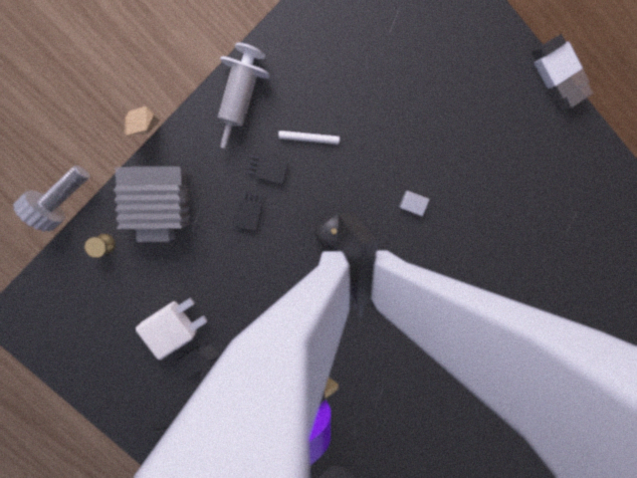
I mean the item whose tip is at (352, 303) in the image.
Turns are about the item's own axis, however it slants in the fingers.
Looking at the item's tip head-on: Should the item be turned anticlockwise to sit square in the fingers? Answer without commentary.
yes
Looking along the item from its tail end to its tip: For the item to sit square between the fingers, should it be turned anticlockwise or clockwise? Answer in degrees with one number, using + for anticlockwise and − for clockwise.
-16
